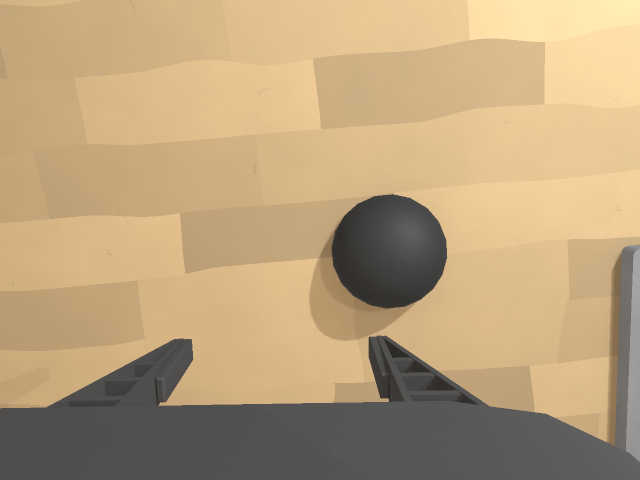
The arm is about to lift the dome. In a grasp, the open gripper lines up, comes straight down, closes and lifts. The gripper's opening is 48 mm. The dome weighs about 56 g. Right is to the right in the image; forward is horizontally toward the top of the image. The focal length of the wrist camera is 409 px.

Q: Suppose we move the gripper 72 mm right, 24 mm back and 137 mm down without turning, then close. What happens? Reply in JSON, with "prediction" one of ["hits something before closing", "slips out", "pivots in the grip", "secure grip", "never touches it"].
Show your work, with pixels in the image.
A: Open fingertips: (378, 289) and (456, 288)
Their height above the table: 9 mm
Way in: a finger hits the dome at (383, 294).
Answer: {"prediction": "hits something before closing"}
